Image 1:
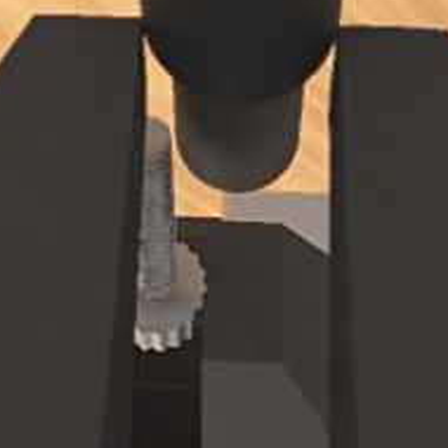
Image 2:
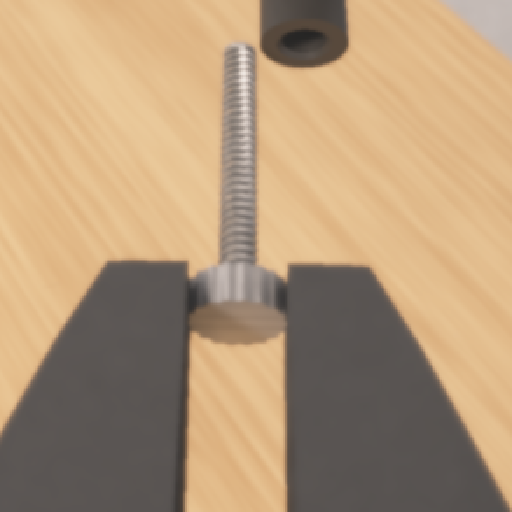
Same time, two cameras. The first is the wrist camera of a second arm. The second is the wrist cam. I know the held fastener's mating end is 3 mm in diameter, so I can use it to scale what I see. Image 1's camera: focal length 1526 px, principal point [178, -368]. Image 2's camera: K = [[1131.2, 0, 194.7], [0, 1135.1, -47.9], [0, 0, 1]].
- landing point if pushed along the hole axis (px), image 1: [147, 130]
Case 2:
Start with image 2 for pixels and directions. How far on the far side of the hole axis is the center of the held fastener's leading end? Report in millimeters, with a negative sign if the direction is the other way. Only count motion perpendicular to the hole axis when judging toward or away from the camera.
-0.4
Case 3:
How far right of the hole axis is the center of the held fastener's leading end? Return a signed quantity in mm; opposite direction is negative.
-5.5
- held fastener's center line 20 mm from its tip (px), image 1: [156, 274]
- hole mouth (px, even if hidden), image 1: [237, 130]
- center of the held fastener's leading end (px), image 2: [239, 51]
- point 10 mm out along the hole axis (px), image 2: [307, 148]
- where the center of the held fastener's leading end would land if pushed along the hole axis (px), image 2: [239, 42]
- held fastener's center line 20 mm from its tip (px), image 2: [238, 265]
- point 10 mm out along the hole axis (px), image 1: [235, 191]
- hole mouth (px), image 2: [304, 44]
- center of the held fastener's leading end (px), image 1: [148, 136]
